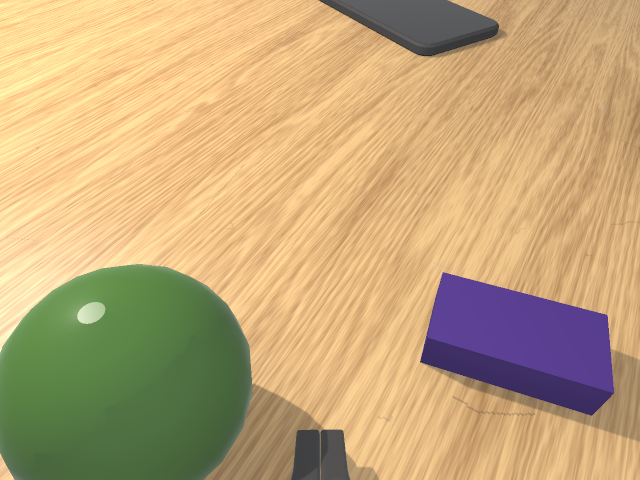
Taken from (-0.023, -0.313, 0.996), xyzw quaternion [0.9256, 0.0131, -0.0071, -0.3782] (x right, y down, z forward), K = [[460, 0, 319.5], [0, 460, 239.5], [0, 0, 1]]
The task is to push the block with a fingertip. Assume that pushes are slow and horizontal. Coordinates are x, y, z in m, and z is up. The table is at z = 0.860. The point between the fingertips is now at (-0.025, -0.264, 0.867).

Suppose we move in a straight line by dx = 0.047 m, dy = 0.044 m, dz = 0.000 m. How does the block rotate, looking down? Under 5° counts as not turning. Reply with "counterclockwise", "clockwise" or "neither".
clockwise
